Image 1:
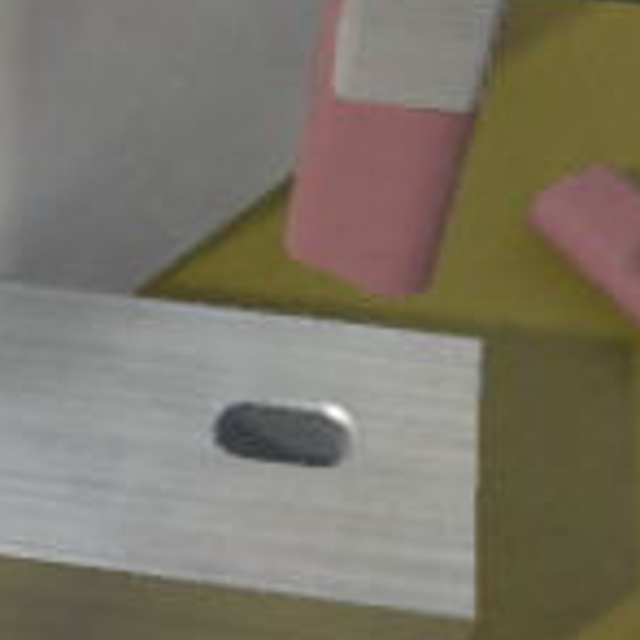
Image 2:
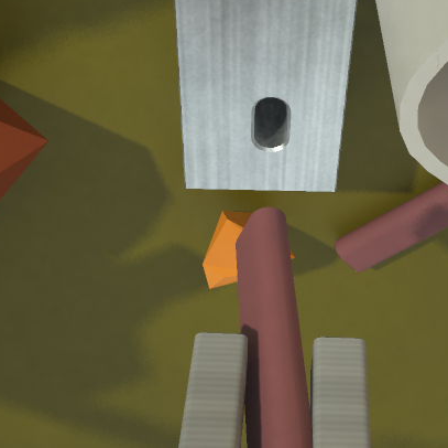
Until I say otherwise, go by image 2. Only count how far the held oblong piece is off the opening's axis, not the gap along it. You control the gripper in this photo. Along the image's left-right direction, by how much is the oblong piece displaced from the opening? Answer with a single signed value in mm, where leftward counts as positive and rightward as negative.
+1.7 mm

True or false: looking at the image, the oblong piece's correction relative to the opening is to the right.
True

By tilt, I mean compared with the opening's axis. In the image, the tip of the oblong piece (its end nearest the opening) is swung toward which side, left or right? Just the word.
left

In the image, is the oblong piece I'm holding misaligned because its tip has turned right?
No

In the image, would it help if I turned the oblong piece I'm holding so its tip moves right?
Yes

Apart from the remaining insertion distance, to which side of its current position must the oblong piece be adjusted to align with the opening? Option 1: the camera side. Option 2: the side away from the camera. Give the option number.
1

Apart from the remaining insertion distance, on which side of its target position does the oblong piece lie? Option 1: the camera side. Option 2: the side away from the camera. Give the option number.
2

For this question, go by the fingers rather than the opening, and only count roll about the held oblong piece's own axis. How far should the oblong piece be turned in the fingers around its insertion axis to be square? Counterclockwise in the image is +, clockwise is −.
22°

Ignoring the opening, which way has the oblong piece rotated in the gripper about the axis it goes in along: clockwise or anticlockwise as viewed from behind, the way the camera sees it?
clockwise

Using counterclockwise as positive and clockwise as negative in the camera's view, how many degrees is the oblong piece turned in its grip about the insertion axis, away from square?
-22°

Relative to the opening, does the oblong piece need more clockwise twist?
No.

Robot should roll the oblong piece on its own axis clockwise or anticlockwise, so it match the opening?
anticlockwise
